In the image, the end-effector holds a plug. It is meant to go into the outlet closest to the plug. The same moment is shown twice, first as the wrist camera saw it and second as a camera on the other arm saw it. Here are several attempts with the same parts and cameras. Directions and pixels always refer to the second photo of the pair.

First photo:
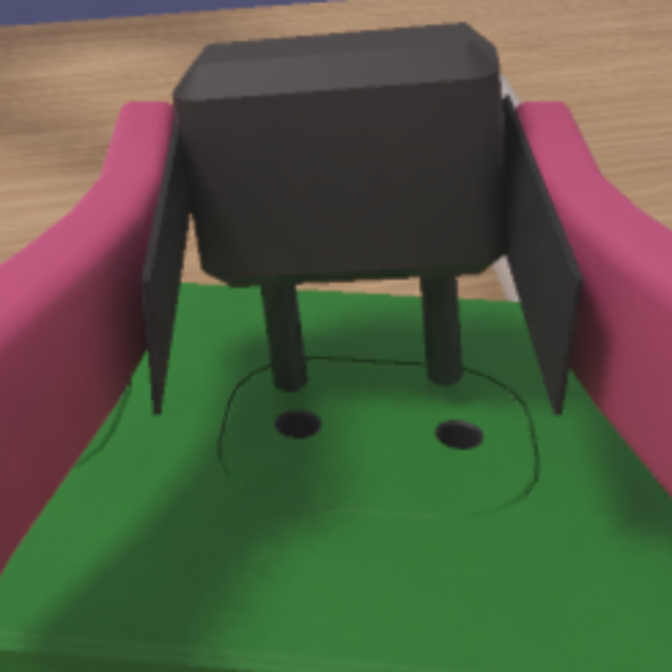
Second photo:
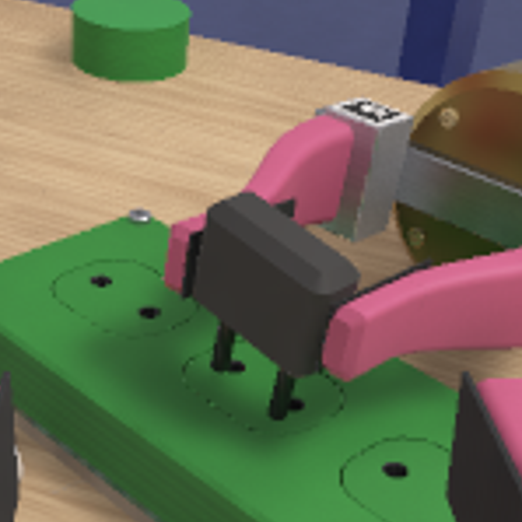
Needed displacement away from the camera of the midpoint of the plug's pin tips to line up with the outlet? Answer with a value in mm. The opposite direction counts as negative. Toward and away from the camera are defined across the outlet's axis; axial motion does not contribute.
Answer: 6
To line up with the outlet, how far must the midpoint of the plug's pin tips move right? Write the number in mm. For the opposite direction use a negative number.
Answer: 3
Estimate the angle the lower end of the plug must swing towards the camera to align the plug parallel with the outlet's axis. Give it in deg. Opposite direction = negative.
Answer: 5
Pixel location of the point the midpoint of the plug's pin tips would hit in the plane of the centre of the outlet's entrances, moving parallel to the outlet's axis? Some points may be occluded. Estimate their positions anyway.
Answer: [246, 398]

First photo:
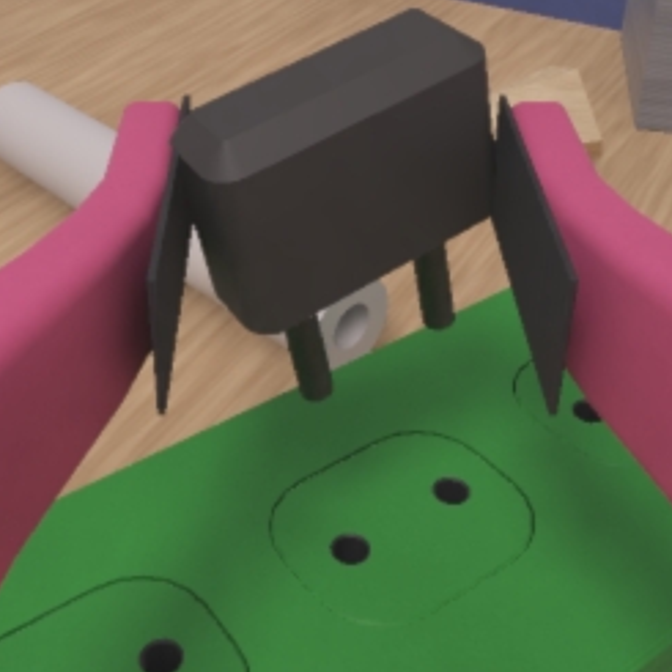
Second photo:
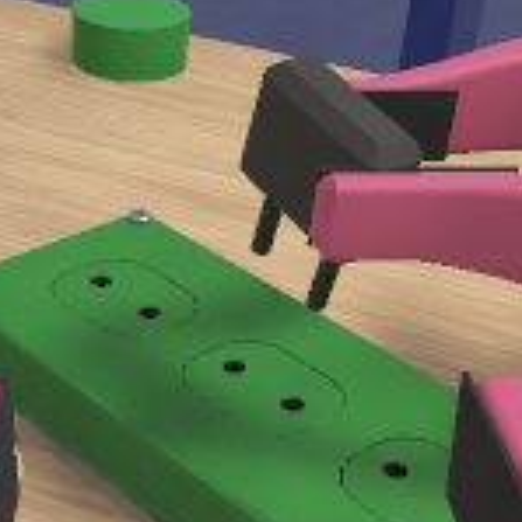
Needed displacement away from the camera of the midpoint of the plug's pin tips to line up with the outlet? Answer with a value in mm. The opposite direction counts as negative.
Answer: 4
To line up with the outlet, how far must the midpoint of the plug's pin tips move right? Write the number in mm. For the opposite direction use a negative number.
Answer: -2
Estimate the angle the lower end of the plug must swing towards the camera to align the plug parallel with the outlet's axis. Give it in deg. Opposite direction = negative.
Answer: 9
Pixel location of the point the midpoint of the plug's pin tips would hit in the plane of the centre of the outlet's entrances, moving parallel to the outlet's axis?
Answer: [271, 396]
